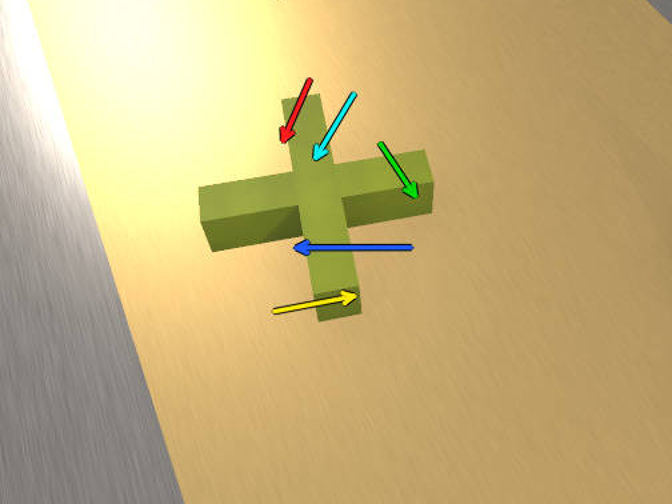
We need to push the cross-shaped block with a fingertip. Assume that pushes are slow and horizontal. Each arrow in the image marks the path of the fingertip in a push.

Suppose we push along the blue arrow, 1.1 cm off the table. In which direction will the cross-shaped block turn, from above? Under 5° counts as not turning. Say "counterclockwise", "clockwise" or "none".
clockwise
